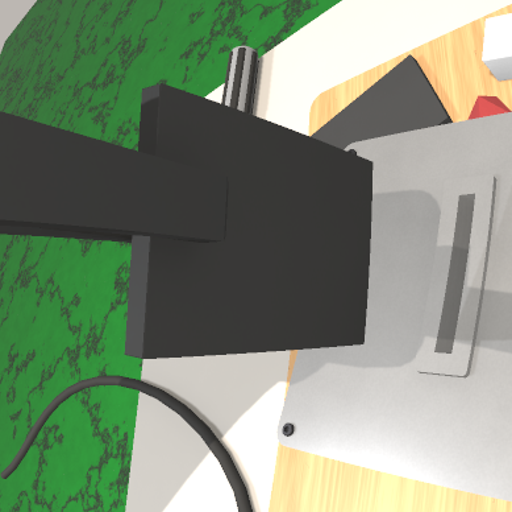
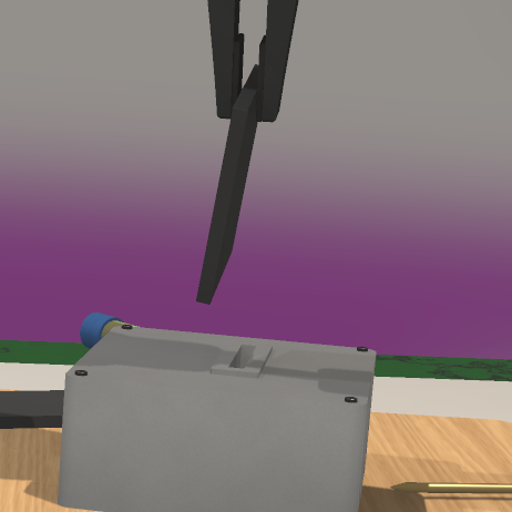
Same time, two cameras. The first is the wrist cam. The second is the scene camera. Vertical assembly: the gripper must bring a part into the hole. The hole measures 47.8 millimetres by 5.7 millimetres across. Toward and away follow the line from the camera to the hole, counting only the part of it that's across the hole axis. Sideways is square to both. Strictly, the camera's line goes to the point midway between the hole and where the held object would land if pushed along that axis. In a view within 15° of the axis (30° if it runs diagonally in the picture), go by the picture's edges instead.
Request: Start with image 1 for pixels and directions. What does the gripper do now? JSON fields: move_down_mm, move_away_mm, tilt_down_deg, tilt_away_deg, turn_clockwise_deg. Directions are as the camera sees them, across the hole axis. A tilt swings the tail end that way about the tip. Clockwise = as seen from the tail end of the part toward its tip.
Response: {"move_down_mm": -11.1, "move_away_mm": -7.9, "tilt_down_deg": -11, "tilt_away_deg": 15, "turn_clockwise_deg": -1}
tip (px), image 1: (362, 252)
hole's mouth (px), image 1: (457, 270)
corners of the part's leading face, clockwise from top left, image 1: (356, 163), (373, 161), (364, 344), (347, 342)
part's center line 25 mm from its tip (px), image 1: (308, 243)
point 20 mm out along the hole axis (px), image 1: (423, 244)
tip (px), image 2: (214, 276)
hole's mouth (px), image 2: (242, 356)
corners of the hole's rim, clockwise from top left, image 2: (241, 344), (256, 345), (244, 368), (228, 367)
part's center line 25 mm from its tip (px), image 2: (226, 215)
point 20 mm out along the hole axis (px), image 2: (247, 303)
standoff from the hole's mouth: 30 mm
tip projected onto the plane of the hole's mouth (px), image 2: (208, 355)
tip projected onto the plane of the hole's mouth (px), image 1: (418, 289)
